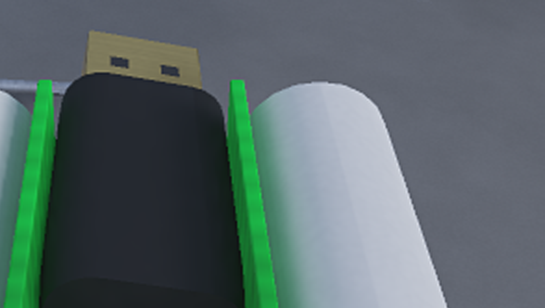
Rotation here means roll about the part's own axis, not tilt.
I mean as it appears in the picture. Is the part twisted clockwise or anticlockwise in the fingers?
clockwise
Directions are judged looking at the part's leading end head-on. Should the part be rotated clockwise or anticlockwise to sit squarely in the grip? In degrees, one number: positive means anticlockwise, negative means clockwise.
-11
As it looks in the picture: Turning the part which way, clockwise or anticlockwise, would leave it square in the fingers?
anticlockwise
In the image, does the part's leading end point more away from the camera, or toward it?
away
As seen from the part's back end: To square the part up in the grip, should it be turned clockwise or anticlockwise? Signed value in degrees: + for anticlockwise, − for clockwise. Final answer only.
11
